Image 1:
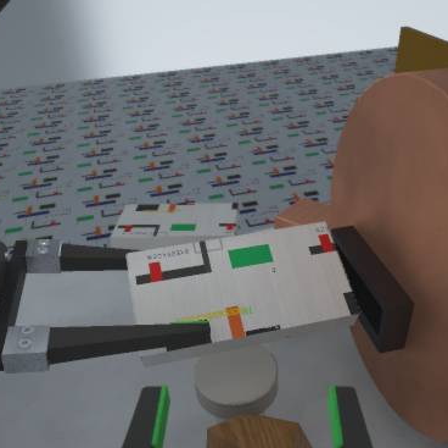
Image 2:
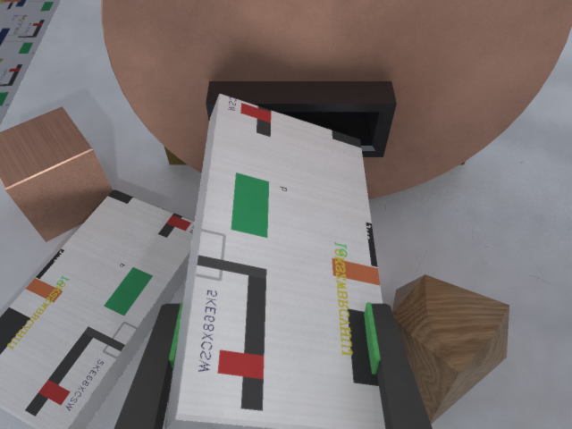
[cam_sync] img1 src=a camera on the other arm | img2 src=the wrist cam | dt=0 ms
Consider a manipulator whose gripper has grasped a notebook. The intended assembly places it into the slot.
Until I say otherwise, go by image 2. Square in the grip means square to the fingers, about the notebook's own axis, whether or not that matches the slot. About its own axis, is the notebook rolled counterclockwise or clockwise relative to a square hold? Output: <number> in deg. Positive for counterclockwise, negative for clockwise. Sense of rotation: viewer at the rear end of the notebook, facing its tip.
-23

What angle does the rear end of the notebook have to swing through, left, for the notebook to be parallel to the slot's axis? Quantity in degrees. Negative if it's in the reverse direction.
0

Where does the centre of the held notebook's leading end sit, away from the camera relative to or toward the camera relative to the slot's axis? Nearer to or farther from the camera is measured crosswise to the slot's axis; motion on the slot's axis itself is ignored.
Toward

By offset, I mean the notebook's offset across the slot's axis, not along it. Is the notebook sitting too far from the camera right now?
No

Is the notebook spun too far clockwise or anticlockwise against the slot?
clockwise
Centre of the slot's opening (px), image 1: (353, 286)
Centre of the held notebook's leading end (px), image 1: (340, 271)
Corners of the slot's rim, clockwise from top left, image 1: (333, 242), (381, 310), (376, 338), (331, 268)
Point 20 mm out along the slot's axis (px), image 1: (319, 293)
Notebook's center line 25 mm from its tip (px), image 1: (297, 279)
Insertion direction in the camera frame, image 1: [0.97, -0.18, 0.17]
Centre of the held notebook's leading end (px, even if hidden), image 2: (286, 128)
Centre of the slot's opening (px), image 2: (300, 132)
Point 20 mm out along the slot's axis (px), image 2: (301, 167)
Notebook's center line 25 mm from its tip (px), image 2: (286, 175)
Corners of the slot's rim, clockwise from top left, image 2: (221, 114), (379, 114), (372, 148), (226, 148)
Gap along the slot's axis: 6.0 mm
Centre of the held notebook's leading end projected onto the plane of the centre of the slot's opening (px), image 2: (286, 118)
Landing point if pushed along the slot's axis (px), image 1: (350, 269)

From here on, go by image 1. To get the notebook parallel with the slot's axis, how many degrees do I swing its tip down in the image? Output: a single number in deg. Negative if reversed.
0
